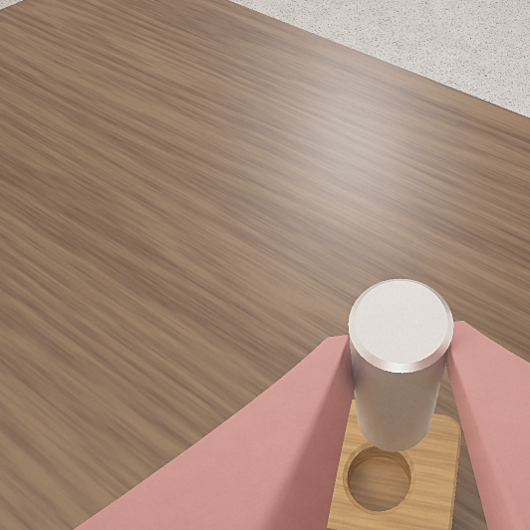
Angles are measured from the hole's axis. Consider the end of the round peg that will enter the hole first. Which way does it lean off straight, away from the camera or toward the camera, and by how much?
Away from the camera, 1.7°
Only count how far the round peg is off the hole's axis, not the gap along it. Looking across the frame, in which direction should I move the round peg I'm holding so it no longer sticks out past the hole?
To the left.
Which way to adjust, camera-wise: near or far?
Near.
